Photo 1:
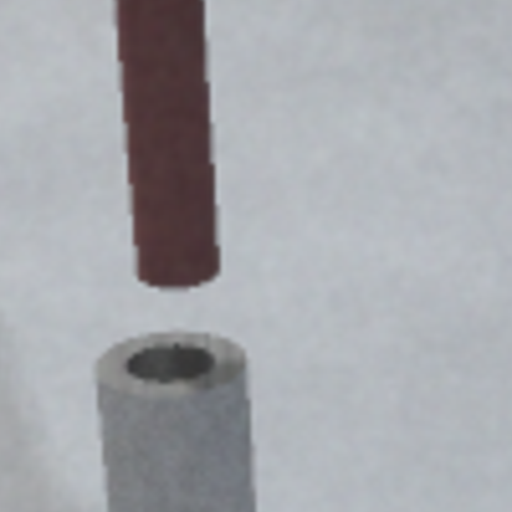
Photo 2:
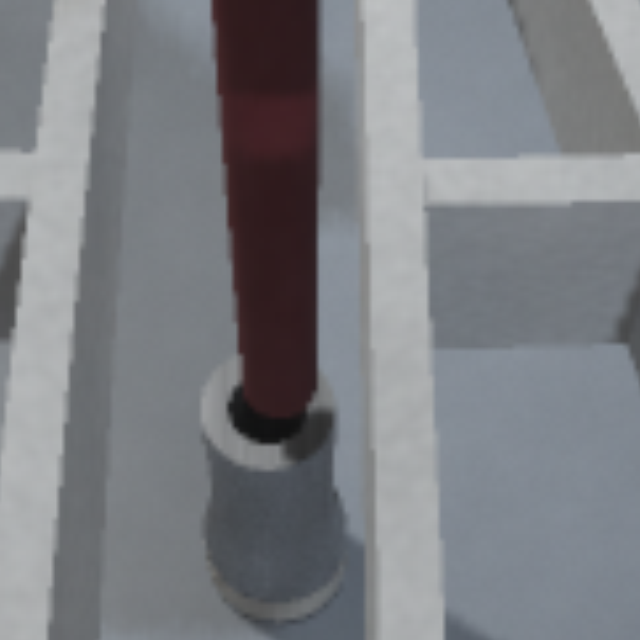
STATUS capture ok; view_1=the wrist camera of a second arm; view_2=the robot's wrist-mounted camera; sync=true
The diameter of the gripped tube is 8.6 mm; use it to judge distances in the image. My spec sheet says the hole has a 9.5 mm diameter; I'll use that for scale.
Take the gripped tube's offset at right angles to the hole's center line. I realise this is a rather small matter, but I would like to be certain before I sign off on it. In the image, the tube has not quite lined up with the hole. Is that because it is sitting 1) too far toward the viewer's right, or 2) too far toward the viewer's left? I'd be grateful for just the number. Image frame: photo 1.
1
